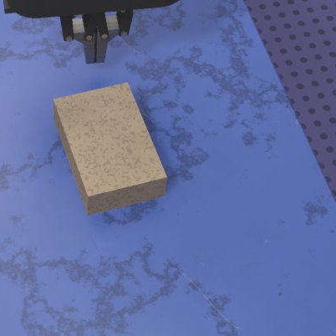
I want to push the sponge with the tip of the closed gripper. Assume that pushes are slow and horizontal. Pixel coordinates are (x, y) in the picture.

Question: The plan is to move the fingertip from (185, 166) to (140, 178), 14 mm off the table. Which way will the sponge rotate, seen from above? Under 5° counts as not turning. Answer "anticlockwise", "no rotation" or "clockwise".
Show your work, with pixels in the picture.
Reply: In the picture, it goes mostly left.
The center of mass is at (108, 147).
The push's line passes below the center of mass.
Pushing left, below the center of mass, turns it clockwise.
Answer: clockwise
